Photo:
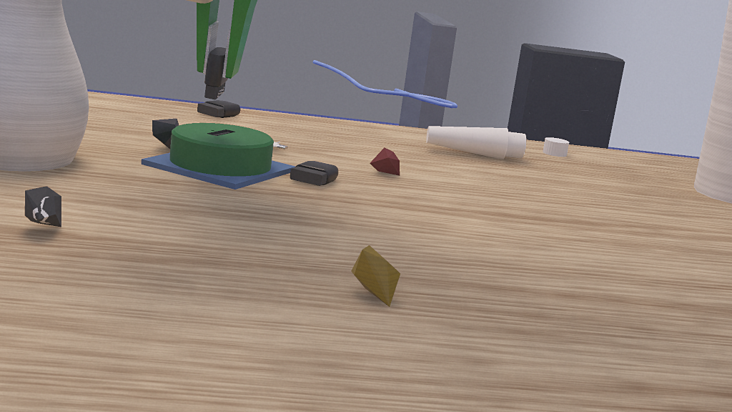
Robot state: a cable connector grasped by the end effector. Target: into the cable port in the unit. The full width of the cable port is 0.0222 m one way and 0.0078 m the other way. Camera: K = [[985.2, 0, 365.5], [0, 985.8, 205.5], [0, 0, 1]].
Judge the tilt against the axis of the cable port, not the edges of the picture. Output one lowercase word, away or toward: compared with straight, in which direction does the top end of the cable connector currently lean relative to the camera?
toward
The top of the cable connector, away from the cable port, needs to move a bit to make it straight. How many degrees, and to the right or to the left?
2° to the left
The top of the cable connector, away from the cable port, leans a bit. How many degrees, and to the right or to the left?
2° to the right
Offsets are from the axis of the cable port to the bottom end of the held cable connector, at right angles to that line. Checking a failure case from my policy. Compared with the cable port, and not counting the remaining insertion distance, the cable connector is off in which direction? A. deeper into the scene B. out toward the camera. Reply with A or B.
B
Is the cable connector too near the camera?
Yes
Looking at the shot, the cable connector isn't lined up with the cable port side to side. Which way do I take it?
Right
